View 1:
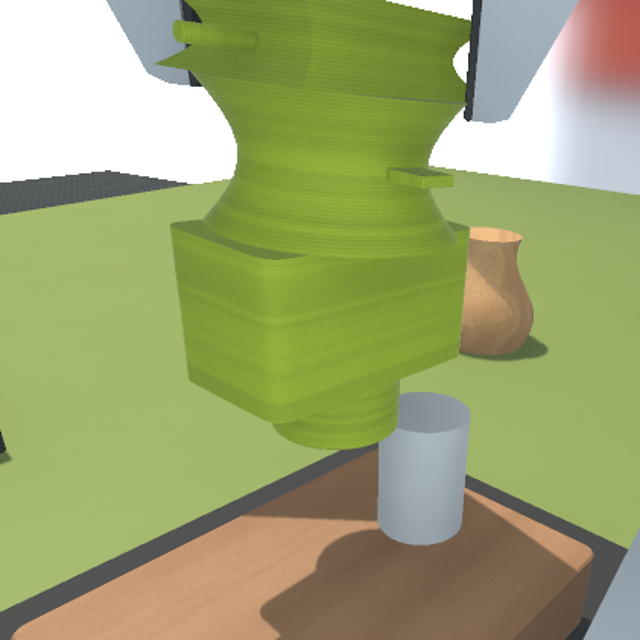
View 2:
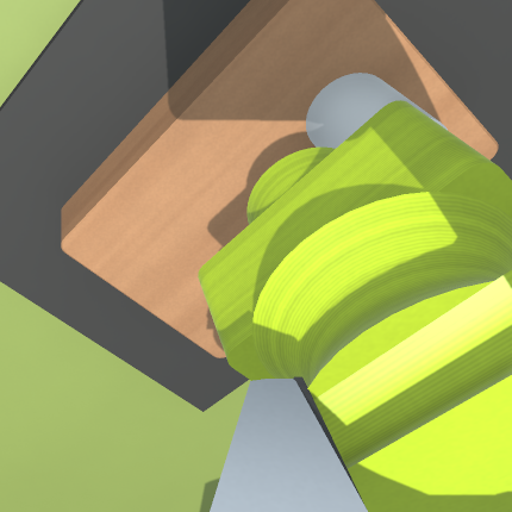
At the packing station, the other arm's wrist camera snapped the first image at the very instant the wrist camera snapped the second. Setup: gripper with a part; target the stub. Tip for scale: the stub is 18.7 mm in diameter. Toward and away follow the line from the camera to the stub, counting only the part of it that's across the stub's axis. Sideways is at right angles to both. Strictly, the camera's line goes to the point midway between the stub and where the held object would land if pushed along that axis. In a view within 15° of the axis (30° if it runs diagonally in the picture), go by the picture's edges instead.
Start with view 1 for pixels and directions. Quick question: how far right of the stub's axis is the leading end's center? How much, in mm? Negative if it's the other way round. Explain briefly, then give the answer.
Leading end at (336, 420), stub at (425, 411)
Gap along the axis ≈ 1.0 mm
Pushed straight on, it lands at (336, 424)
Its miss has a component of 88.3 px left
Scale that way ≈ 5.11 px/mm
Offset = 88.3 / 5.11 = 17.3 mm
Answer: -17.3
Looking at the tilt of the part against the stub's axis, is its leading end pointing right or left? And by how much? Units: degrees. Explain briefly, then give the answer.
Leading end at (336, 420)
50 mm back along its center line: (335, 136)
If it were straight, that would be at (328, 135)
The difference has a component of 6.7 px right
At about 6.63 px/mm, that's 6.7 / 6.63 = 1.0 mm
Its back end leans asin(1.0 / 50) = 1° that way, so its leading end points left
Answer: left, 1°
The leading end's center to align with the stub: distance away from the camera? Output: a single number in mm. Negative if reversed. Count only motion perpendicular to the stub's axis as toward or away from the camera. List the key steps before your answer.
View 1: leading end at (336, 420), stub at (425, 411)
View 2: leading end at (305, 201), stub at (400, 163)
Let g be the gap along the axis, d the offset away from view 1's camera, and s the offset to the right in view 1
s ≈ -17.3 mm
In view 1 it looks -2.5 mm out along the axis: 0.89 g + 0.45 d + 0.03 s = -2.5
In view 2 it looks -6.4 mm out along the axis: 0.59 g - 0.54 d + 0.6 s = -6.4
Solving: g = 1.0 mm, d = -6.3 mm
Answer: 6.3
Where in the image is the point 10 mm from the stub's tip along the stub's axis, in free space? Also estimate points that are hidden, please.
(427, 366)
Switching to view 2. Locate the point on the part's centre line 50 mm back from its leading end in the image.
(428, 369)
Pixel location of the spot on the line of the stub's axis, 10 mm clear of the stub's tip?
(424, 185)
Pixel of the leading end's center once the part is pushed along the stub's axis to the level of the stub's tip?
(303, 199)
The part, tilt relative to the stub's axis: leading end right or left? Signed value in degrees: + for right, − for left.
-1
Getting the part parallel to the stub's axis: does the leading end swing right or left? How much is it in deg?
right, 1°
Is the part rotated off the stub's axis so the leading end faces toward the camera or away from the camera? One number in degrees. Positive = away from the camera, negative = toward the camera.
-1
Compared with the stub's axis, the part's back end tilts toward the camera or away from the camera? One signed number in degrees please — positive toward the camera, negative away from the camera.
-1
